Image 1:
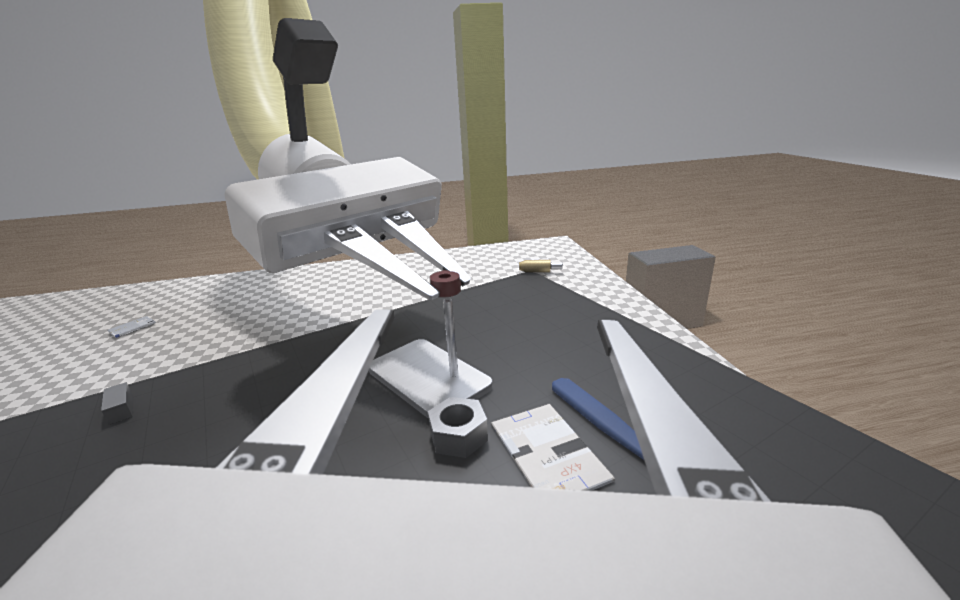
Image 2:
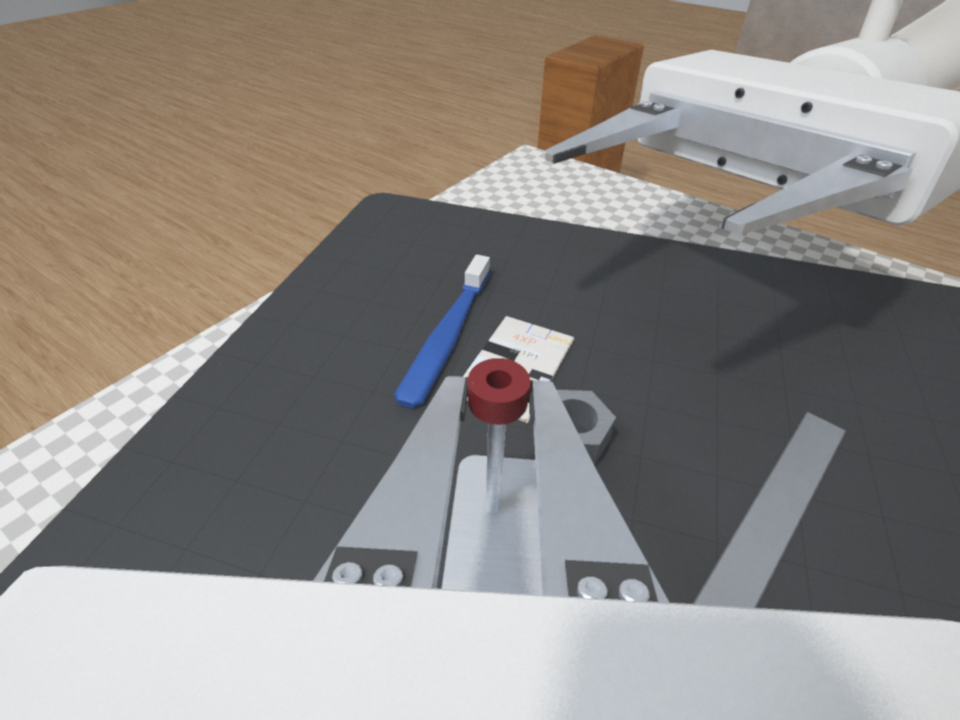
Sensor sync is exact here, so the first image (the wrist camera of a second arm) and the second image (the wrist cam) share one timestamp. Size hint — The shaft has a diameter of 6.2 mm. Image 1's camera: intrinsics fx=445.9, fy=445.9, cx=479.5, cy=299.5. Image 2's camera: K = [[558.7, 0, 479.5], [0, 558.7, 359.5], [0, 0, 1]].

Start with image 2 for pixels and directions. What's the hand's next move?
Shift the gripped ring 0.8 mm further from the camera. Then guide it straight on.
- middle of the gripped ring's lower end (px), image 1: (446, 291)
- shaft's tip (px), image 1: (447, 298)
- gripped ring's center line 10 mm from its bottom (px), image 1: (444, 277)
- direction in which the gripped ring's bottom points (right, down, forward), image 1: [0.05, 0.90, 0.43]
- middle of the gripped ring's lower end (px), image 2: (497, 402)
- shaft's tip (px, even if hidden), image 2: (497, 410)
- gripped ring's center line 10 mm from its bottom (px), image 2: (498, 381)
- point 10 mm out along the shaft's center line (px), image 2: (498, 390)
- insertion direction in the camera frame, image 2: [-0.01, 0.72, 0.69]
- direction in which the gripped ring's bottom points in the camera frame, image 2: [-0.01, 0.72, 0.69]
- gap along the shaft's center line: 5.3 mm
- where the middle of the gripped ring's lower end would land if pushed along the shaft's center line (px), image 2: (497, 412)
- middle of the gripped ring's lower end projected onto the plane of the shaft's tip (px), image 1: (446, 298)
